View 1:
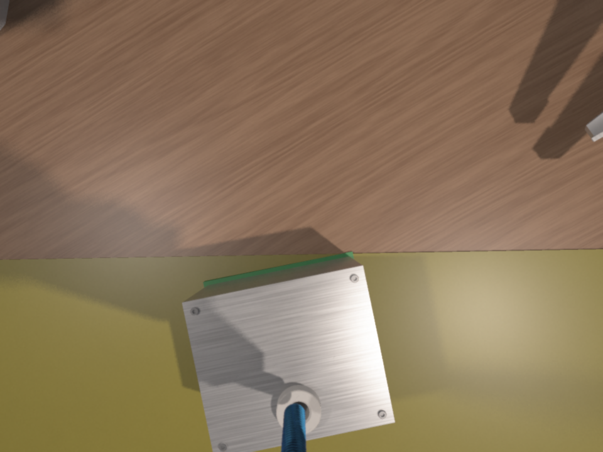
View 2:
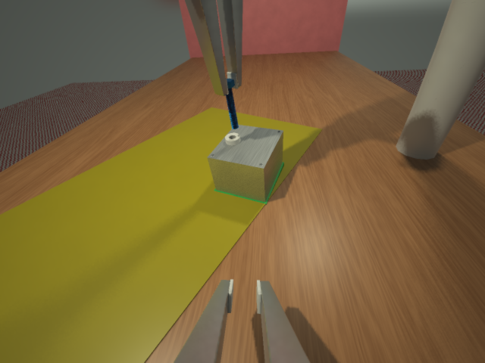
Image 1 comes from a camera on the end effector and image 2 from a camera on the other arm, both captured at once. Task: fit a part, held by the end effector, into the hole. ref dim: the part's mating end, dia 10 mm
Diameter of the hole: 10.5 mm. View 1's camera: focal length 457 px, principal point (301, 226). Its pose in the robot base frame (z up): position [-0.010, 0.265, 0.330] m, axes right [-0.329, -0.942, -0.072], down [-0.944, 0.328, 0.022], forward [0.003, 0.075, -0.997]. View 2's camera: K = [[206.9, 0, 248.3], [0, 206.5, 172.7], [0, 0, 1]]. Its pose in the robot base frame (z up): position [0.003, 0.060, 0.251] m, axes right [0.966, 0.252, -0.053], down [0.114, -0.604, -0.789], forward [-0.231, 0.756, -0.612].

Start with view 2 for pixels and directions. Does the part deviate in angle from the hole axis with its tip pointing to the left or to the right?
right
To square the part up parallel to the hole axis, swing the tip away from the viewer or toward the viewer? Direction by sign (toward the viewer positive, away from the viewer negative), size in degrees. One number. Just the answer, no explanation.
-2
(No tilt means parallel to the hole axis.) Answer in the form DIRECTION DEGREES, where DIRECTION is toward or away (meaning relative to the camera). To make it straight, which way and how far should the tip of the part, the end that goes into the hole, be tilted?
away 2
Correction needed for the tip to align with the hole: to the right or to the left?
left
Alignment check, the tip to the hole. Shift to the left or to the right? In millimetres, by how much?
5.8 mm left
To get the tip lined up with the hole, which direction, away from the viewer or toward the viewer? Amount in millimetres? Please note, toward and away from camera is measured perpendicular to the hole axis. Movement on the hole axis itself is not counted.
2.6 mm away
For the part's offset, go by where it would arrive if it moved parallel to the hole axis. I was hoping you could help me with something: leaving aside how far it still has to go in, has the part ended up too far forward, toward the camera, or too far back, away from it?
forward
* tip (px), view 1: (294, 413)
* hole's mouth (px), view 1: (298, 413)
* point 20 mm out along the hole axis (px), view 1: (298, 431)
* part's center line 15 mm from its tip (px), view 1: (294, 430)
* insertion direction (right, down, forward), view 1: [0.00, -0.01, 1.00]
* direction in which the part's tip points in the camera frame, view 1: [0.00, -0.06, 1.00]
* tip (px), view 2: (235, 127)
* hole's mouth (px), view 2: (232, 136)
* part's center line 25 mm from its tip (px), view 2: (232, 110)
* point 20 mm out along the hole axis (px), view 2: (230, 124)
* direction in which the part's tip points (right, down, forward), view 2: [0.12, 0.76, 0.64]
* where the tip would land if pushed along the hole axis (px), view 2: (236, 137)
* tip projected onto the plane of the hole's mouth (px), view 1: (294, 400)
